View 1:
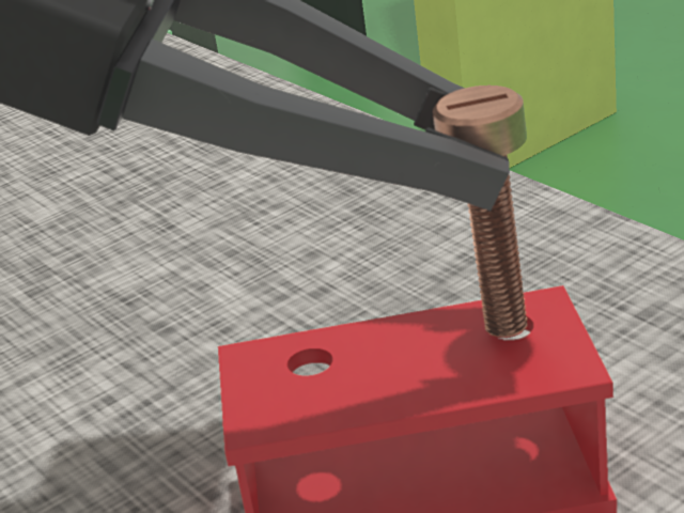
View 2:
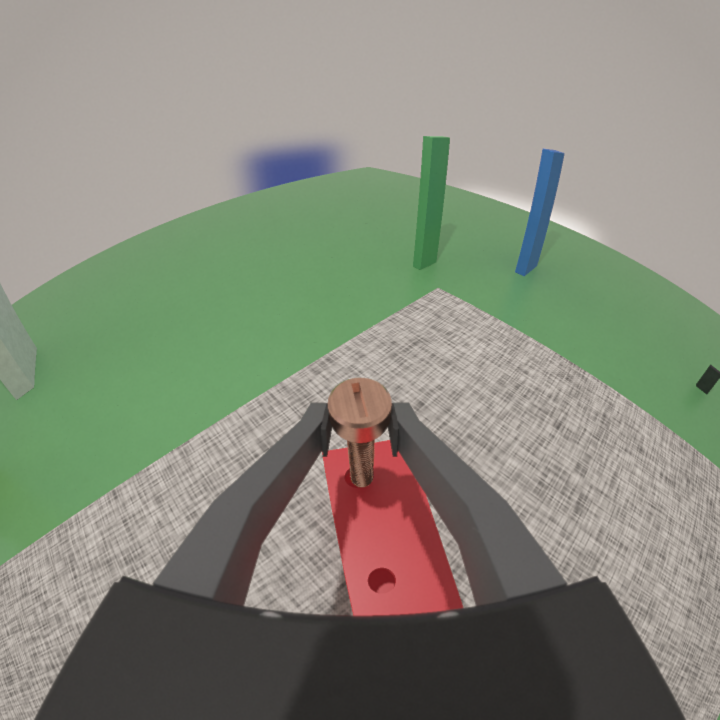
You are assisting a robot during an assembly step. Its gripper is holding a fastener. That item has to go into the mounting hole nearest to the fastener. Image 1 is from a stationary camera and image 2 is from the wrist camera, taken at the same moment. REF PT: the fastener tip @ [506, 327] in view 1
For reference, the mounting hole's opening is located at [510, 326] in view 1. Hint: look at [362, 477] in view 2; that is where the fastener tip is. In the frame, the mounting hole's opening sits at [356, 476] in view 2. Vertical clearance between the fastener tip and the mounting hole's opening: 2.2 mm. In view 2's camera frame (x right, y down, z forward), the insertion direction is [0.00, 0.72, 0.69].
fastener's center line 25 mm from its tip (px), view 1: [498, 269]
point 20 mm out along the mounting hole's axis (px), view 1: [507, 280]
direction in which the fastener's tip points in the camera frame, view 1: [0.17, 0.86, 0.49]
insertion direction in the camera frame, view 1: [0.13, 0.85, 0.51]
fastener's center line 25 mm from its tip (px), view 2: [361, 461]
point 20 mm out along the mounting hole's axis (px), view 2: [356, 463]
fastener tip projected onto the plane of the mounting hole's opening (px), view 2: [362, 478]
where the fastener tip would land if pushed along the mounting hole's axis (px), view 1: [506, 332]
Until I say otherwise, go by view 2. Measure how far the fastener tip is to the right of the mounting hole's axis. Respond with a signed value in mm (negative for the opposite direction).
3.8
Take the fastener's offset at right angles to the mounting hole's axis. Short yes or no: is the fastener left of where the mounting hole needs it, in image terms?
No
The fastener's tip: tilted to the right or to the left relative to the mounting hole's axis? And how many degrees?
1° right
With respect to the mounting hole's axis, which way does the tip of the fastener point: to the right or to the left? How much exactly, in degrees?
1° right
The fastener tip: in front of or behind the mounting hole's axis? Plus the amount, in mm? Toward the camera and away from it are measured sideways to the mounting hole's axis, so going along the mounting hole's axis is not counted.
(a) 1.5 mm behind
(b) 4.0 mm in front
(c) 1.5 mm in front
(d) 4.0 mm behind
c
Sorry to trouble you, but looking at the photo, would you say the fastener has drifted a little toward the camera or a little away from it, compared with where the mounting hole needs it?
toward
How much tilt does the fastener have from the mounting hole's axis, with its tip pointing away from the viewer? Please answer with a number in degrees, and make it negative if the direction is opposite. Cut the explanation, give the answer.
2
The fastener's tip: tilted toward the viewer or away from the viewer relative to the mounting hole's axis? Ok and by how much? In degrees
2° away
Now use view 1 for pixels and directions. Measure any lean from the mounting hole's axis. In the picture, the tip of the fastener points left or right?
right
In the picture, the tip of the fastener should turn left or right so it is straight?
left
